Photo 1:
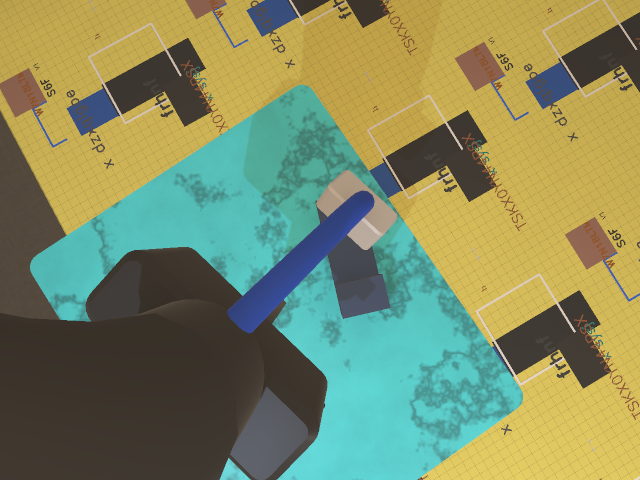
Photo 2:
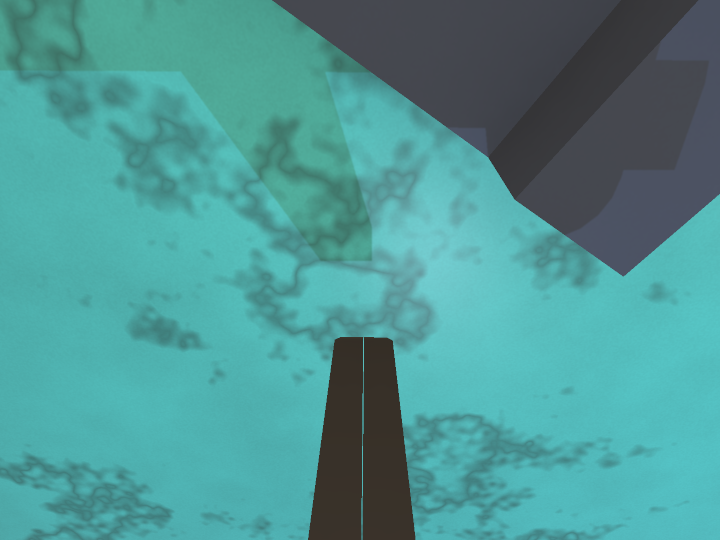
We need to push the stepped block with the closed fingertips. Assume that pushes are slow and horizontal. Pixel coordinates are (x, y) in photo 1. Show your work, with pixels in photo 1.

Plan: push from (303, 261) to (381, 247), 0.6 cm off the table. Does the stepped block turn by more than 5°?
Center of mass: (353, 266)
Looking along the push, its line passes 1.2 cm left of the center of mass.
Pushing on the left turns it clockwise.
Answer: Yes
